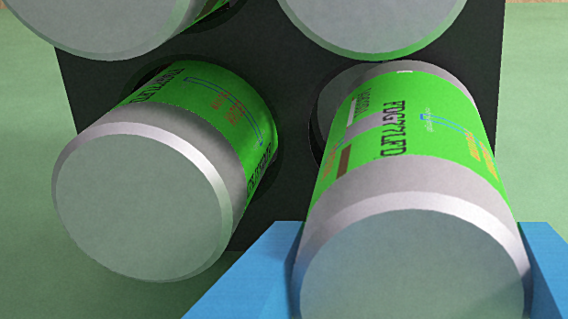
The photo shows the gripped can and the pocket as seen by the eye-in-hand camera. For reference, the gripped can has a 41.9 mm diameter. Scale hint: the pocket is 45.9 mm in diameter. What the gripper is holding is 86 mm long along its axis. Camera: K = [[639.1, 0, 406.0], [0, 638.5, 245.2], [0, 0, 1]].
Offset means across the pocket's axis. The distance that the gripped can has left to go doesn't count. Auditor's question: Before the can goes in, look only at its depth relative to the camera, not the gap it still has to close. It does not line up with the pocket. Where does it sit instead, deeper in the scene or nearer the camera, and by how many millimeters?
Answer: Nearer the camera, 4.9 mm
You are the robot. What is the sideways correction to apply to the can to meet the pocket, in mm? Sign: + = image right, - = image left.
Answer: -6.2 mm
